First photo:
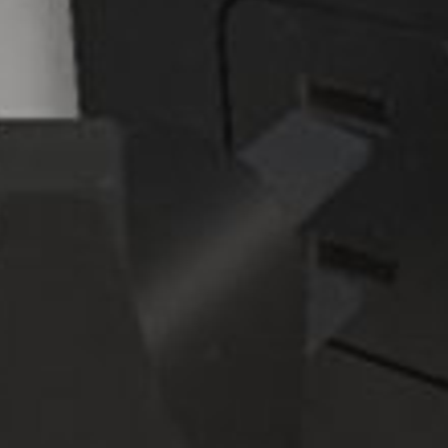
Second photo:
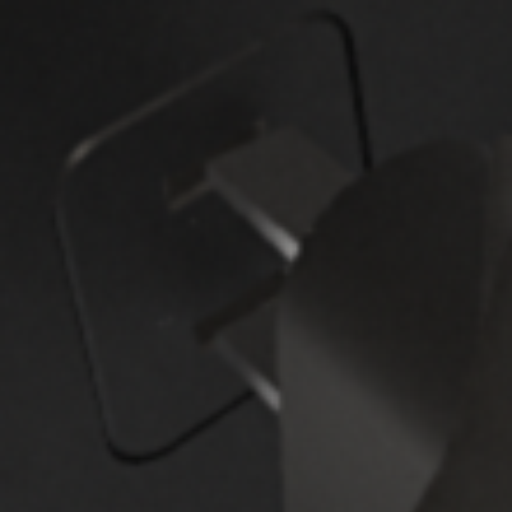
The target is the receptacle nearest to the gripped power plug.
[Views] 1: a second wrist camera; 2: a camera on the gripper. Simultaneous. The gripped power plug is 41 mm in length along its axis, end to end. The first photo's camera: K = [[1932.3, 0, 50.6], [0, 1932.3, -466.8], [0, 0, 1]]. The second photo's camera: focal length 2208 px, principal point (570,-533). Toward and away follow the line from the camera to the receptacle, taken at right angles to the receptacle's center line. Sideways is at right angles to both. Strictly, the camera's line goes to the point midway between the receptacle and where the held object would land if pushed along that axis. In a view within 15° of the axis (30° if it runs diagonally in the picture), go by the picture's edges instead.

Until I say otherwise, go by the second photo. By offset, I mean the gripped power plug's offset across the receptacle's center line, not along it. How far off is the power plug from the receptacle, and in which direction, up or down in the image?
1 mm up

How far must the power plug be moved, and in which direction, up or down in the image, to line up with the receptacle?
1 mm down

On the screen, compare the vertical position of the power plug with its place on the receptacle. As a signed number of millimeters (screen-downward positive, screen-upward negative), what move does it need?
+1 mm

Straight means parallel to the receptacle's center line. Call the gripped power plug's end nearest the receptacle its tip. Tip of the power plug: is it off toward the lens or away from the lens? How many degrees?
Away from the lens, 3.3°

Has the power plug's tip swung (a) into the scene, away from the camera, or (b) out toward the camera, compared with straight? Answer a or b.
a

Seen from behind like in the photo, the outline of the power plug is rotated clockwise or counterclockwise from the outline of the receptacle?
clockwise

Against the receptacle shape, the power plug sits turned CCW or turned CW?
CW

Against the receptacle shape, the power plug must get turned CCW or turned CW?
CCW
